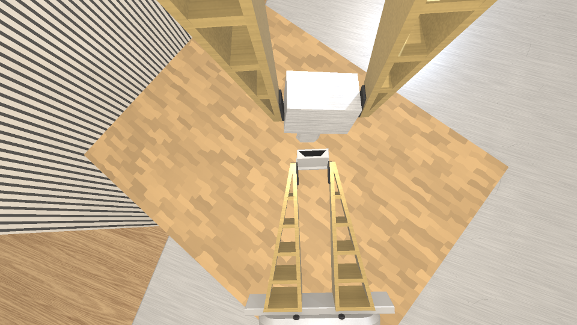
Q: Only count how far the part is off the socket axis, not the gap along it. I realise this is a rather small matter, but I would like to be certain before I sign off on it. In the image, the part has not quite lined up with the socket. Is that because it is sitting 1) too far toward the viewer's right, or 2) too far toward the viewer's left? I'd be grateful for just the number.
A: 2
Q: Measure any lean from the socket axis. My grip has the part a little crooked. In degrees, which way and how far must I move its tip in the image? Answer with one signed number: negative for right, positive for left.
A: -8°
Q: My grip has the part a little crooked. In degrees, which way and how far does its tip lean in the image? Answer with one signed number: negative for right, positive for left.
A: 8°
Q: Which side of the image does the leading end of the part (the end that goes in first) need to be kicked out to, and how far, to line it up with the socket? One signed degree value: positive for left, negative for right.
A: -8°
